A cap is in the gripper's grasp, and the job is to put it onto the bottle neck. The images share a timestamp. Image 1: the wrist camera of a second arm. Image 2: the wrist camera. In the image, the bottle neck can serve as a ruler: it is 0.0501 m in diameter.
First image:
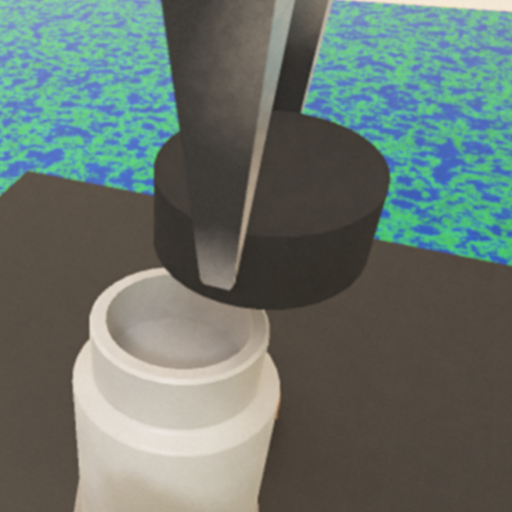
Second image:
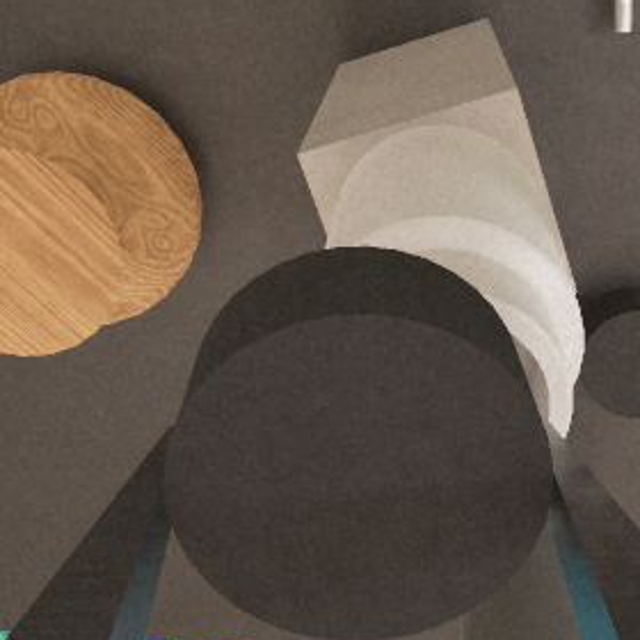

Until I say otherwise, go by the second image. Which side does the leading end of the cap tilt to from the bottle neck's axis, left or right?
left
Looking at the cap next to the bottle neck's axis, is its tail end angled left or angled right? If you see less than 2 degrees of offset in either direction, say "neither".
right
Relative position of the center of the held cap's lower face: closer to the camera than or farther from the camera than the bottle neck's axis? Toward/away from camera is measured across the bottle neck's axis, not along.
closer
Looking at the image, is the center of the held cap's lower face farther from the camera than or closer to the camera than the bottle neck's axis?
closer
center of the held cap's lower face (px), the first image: [257, 238]
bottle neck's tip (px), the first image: [178, 317]
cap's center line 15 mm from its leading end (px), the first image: [264, 191]
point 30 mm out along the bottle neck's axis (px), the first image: [184, 227]
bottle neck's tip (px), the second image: [444, 405]
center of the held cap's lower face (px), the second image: [357, 397]
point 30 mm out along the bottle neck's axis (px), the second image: [447, 516]
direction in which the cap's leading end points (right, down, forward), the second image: [-0.02, -0.29, 0.96]
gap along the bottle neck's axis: 21.4 mm
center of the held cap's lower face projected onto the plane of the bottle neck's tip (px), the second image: [366, 331]
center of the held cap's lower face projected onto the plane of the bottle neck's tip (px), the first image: [248, 300]
